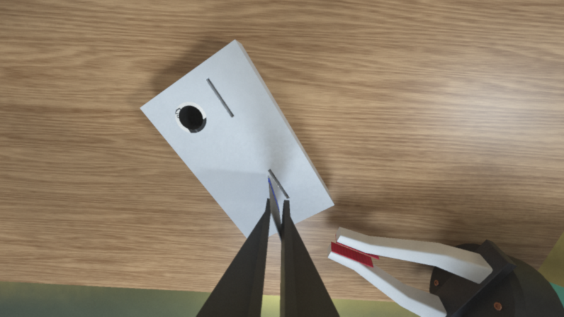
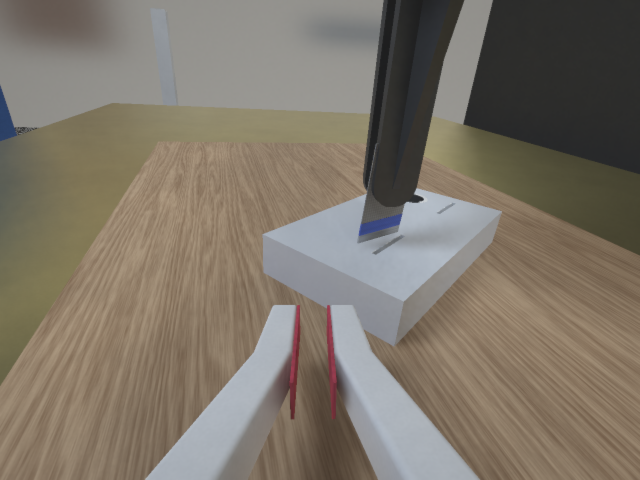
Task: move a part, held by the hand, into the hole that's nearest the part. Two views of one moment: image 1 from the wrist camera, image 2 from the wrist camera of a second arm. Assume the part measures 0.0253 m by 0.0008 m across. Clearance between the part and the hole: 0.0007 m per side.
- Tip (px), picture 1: (273, 190)
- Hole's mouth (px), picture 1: (278, 184)
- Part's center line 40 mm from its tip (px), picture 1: (277, 226)
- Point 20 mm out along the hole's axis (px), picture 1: (278, 199)
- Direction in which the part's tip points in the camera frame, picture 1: [-0.08, -0.36, 0.93]
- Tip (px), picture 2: (378, 237)
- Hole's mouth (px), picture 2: (389, 244)
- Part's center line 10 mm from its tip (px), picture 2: (382, 218)
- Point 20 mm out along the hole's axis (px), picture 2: (395, 203)
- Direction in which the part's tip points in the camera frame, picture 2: [-0.11, 0.84, 0.53]
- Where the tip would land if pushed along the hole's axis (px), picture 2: (377, 241)
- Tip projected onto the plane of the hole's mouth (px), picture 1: (273, 189)

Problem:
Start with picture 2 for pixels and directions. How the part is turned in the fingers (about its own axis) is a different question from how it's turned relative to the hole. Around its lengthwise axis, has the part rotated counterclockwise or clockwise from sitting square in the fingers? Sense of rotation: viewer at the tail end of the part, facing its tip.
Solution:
Counterclockwise

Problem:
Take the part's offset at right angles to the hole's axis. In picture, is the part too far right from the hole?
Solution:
No

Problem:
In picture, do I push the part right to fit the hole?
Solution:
Yes

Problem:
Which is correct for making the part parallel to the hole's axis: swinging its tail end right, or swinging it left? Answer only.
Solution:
Left

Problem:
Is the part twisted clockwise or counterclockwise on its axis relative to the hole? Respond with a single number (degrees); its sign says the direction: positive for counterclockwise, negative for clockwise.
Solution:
-15

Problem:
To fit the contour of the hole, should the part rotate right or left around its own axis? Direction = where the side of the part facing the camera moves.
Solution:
Right

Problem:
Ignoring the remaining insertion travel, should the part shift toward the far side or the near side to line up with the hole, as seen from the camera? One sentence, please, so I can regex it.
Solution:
It should shift toward the near side.

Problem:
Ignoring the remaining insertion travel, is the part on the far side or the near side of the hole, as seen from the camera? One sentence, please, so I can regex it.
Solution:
It is on the far side.

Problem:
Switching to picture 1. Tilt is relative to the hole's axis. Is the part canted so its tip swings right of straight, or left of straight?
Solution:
Left

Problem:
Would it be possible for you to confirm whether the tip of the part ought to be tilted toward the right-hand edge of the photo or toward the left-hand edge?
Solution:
It ought to be tilted toward the right-hand edge.
